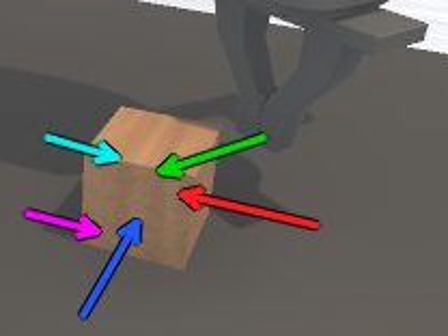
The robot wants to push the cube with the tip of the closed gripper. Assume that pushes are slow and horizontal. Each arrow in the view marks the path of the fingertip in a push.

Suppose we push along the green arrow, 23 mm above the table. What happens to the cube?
It slides, and turns clockwise by about 15° (seen from above).
